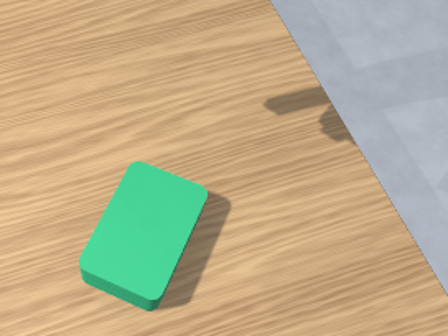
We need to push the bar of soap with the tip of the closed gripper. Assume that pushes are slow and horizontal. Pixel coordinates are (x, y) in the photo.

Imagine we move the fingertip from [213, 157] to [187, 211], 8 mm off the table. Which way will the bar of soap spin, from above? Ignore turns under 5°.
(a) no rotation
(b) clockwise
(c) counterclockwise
b
